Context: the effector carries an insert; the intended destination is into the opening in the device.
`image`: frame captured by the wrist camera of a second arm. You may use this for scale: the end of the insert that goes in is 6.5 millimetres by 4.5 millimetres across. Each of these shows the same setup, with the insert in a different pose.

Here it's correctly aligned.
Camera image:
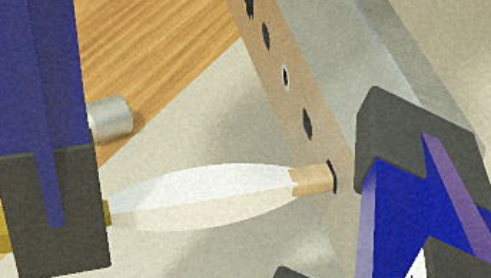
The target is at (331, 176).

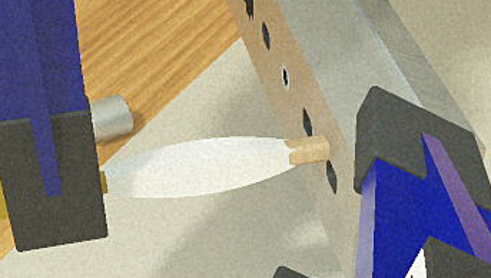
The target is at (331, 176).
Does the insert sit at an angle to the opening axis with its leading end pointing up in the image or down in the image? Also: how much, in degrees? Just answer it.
0 deg
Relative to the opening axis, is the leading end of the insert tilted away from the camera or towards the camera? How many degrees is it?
0 deg
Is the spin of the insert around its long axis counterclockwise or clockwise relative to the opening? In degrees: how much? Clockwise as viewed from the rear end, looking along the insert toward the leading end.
counterclockwise, 15 deg

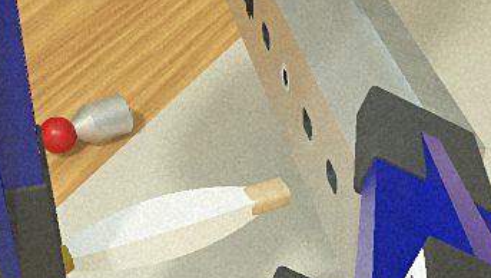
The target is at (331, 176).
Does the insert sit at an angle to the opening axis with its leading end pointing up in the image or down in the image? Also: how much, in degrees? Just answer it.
up, 7 deg
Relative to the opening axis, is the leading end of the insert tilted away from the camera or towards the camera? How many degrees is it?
away, 10 deg
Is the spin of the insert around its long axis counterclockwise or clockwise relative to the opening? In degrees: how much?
counterclockwise, 2 deg

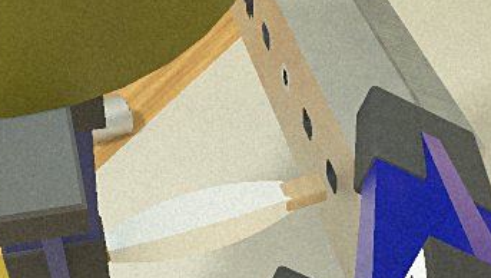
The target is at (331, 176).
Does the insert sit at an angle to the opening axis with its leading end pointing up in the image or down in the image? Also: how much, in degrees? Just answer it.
up, 7 deg
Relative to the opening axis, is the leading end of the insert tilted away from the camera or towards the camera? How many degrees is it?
towards, 2 deg
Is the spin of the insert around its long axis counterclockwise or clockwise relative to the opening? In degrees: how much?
clockwise, 1 deg

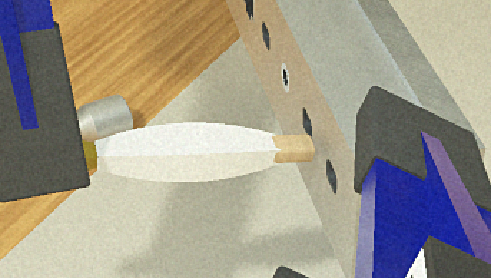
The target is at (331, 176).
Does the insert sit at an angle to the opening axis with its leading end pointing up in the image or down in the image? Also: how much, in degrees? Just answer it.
down, 6 deg
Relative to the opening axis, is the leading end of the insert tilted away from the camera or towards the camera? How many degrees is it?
away, 5 deg
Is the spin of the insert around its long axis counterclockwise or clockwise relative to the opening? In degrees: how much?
clockwise, 2 deg

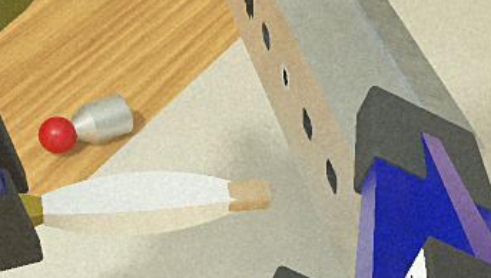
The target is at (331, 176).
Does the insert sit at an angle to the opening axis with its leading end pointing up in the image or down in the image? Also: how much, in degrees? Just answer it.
down, 5 deg
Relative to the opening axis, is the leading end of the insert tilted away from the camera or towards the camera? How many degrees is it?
away, 3 deg
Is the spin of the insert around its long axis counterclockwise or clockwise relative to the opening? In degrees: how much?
clockwise, 8 deg

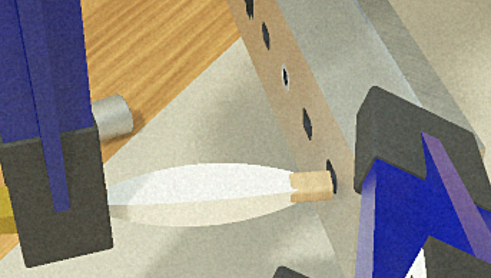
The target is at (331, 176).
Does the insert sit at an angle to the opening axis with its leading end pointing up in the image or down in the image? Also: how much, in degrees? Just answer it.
down, 5 deg
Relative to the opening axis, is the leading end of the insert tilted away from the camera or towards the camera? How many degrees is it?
towards, 6 deg
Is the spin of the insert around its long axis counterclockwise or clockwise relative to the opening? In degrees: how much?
clockwise, 5 deg

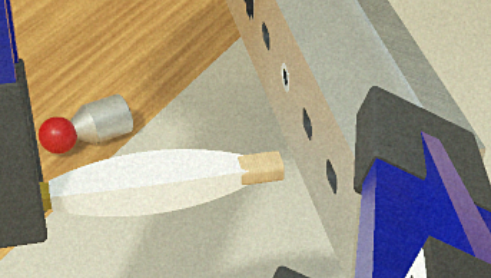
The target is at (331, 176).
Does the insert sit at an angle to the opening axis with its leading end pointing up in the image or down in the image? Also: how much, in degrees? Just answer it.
down, 1 deg
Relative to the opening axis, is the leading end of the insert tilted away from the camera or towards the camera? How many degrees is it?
towards, 2 deg
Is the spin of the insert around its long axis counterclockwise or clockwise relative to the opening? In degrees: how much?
0 deg
